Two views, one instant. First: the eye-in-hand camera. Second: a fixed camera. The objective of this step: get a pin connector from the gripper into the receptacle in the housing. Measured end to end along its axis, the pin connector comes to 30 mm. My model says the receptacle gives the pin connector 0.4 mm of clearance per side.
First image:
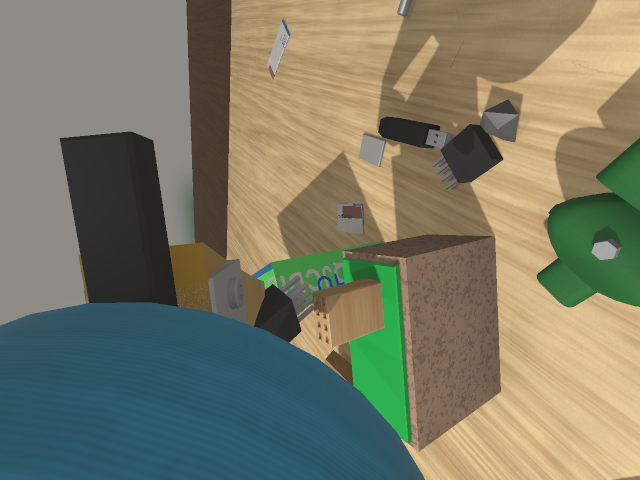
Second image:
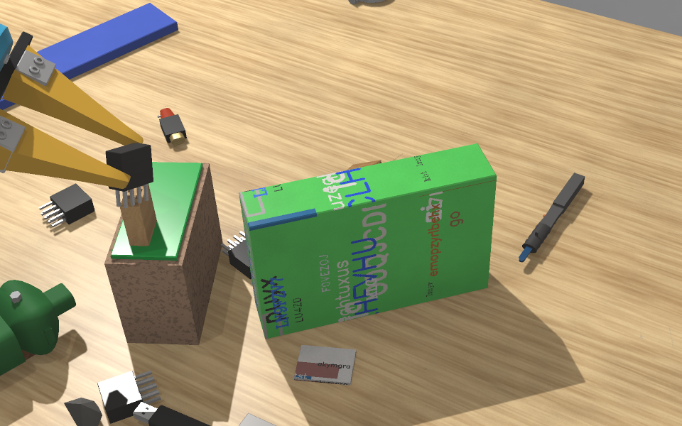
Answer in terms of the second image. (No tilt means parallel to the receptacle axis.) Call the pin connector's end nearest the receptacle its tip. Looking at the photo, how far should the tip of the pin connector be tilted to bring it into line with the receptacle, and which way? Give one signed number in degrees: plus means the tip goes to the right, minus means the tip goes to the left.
9°
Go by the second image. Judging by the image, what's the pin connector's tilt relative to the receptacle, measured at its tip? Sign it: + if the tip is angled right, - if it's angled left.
-9°
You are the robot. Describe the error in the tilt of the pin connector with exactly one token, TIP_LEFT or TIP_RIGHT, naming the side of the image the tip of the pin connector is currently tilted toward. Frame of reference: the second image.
TIP_LEFT
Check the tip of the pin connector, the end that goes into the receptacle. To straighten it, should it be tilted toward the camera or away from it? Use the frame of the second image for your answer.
Away from it
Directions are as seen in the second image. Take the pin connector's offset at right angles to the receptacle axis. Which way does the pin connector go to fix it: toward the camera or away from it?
Away from the camera, 12 mm.
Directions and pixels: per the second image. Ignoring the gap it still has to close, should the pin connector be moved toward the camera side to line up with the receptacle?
No
